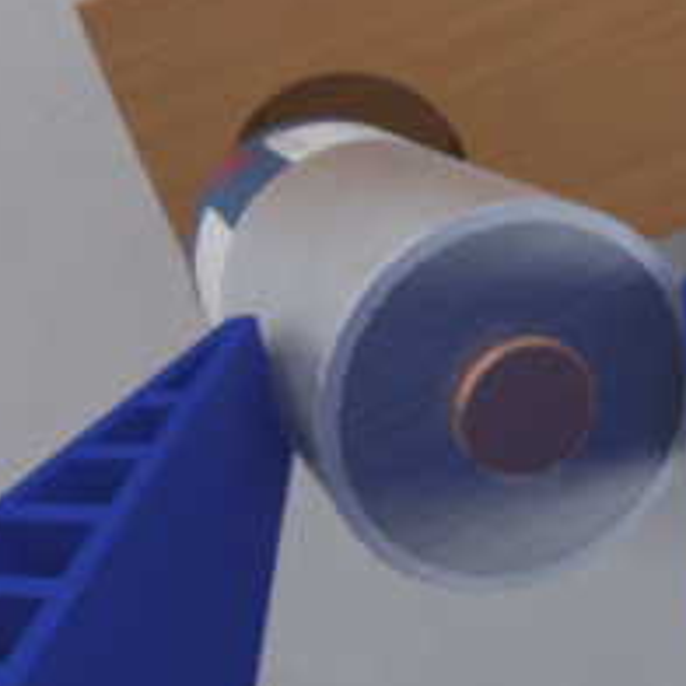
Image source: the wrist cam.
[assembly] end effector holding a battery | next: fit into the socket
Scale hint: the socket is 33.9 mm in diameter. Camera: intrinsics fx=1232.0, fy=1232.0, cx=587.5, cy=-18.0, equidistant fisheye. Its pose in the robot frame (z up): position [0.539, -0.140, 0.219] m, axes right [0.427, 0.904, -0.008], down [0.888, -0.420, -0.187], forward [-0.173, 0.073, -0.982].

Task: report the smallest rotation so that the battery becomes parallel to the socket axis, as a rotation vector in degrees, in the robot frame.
[21, 3, -9]
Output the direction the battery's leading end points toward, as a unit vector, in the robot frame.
[-0.35, -0.34, -0.87]
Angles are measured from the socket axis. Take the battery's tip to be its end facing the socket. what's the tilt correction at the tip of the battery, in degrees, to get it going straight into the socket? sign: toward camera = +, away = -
+16°
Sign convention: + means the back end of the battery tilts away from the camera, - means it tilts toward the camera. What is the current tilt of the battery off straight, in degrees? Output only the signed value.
-16
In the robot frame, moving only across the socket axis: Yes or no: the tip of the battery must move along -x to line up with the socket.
no
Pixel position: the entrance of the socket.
[349, 189]
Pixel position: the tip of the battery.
[319, 249]
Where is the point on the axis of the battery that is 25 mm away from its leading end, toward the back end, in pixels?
[381, 298]
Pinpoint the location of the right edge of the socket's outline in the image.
[469, 207]
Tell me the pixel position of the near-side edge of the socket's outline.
[367, 73]
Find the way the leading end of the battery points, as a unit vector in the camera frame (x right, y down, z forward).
[-0.45, 0.00, 0.89]
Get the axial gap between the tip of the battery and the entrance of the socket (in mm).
20
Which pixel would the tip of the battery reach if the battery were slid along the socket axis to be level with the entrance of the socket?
[330, 187]
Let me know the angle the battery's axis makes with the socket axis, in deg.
23
